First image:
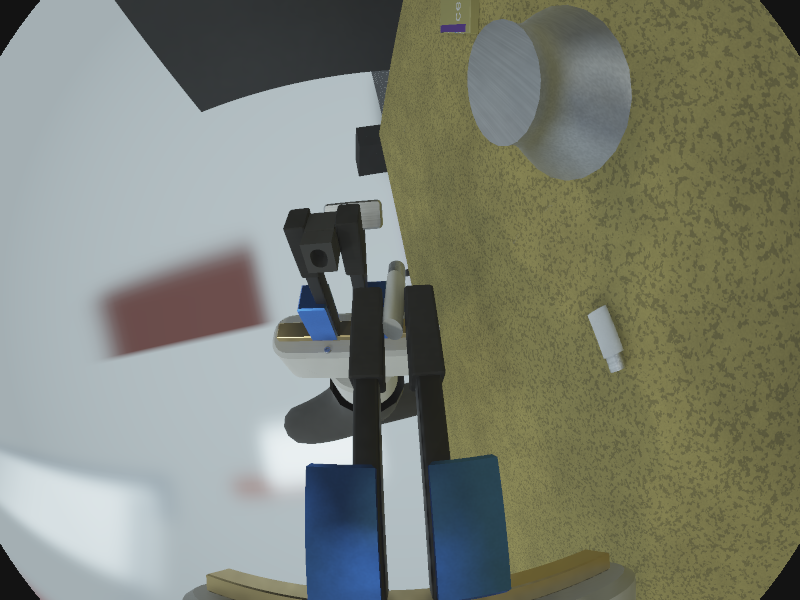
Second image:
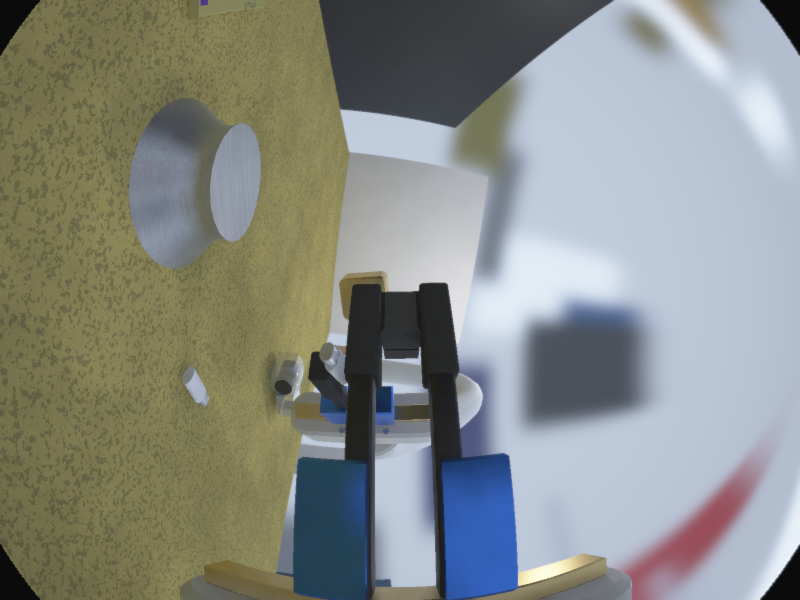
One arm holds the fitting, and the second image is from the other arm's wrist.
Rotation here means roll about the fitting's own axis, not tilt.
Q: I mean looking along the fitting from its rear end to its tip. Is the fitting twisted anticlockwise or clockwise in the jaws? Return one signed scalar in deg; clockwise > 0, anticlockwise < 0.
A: -8

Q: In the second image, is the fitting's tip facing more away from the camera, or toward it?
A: toward
